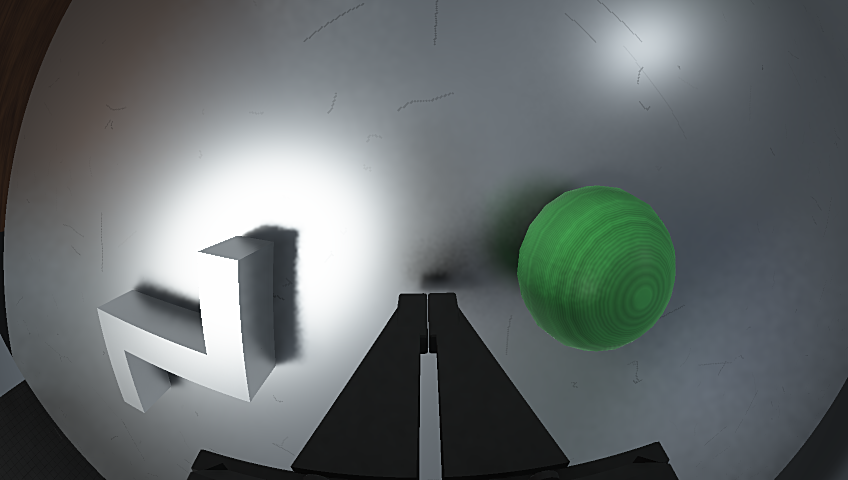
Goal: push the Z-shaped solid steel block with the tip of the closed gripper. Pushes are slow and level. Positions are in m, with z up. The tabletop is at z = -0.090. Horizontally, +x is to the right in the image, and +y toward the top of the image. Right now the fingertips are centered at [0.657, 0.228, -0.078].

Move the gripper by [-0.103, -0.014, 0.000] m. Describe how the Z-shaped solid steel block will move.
It slides, and turns counterclockwise by about 10° (seen from above).
